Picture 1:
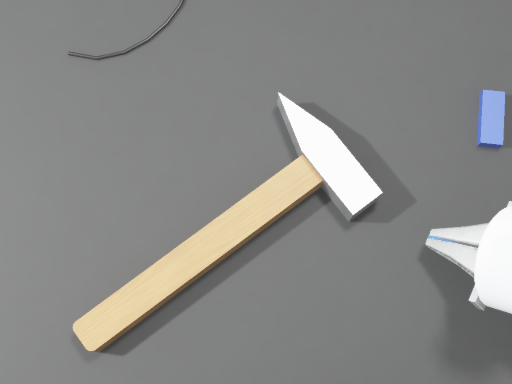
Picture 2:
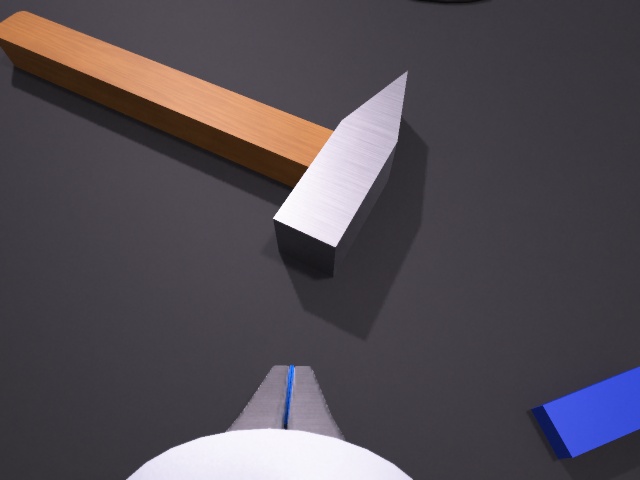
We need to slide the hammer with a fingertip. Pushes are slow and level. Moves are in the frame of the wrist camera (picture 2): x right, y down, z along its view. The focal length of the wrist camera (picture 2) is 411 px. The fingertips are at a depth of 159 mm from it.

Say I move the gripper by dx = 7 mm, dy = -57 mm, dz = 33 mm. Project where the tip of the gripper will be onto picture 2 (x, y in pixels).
(312, 226)

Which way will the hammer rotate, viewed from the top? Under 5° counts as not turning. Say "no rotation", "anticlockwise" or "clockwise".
no rotation
